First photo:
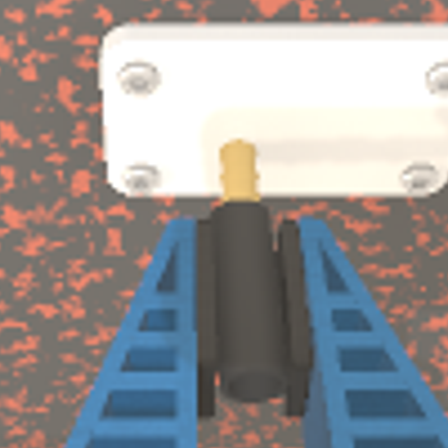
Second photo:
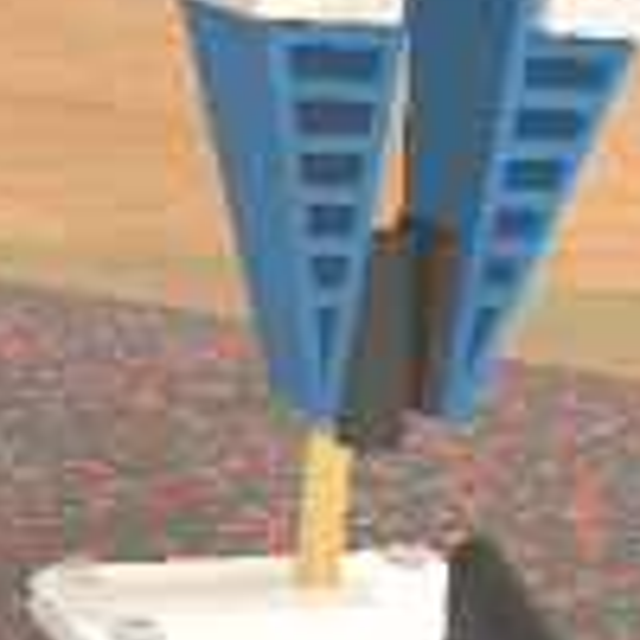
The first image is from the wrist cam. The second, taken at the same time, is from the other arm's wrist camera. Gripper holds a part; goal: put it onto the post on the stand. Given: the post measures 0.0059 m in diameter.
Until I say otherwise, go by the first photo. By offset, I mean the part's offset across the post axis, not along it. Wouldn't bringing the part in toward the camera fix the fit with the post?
No
